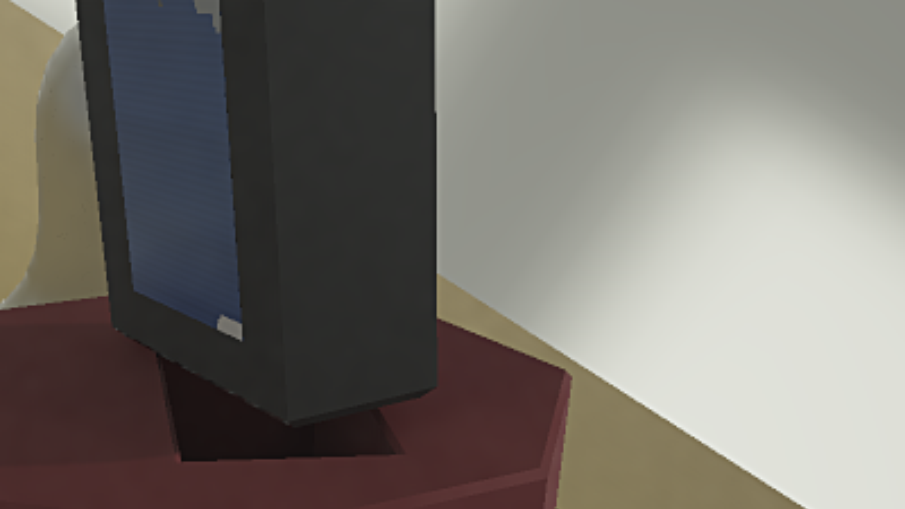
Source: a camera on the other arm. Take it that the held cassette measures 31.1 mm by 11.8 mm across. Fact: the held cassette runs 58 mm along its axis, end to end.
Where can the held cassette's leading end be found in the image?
(259,363)

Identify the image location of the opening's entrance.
(260,377)

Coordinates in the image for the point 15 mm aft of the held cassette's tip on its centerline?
(246,162)

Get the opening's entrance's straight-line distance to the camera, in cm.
10.7 cm

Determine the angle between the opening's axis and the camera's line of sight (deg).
72

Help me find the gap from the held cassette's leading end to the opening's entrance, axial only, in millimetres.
1.2

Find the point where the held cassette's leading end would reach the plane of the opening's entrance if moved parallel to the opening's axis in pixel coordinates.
(258,378)

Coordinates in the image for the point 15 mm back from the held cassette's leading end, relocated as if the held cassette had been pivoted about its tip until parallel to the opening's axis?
(262,162)

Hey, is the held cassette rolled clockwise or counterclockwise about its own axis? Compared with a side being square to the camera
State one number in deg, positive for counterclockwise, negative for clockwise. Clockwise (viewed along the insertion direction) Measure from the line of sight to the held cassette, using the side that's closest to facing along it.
27

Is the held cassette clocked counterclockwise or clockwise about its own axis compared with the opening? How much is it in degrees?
21° counterclockwise

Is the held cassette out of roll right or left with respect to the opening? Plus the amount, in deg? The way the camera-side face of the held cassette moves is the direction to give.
21° right

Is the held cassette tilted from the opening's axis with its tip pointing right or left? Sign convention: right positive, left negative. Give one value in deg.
4

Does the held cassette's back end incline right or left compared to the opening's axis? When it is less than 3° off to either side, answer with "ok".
Left

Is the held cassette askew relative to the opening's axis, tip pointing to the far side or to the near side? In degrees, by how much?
1° to the near side

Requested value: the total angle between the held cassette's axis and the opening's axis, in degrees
5
